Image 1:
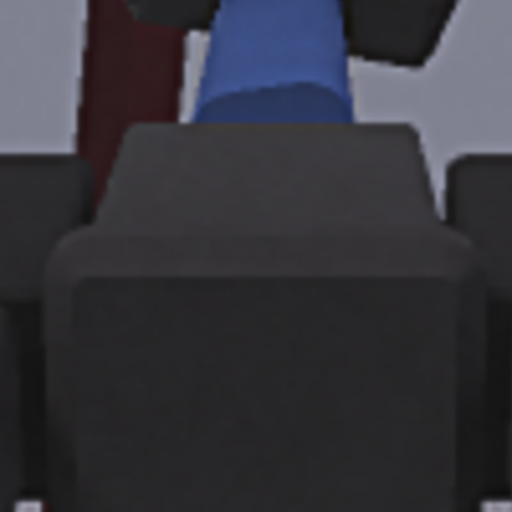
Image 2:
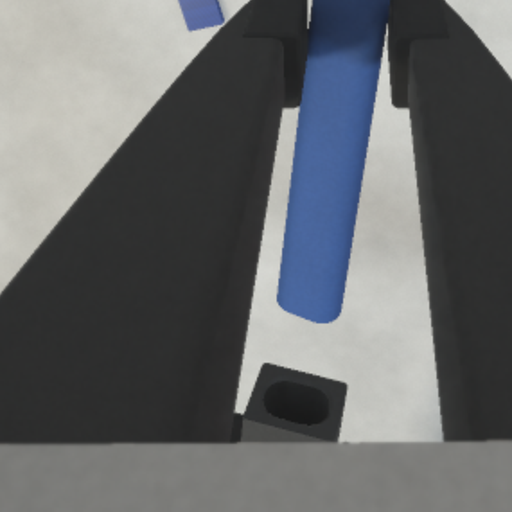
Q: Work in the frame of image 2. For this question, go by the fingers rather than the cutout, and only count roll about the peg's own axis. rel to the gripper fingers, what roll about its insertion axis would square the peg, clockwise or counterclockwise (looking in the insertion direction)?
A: counterclockwise
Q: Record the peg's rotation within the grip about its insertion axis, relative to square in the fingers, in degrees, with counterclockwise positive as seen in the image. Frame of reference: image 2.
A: -19°
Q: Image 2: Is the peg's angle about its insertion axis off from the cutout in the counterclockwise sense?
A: No.
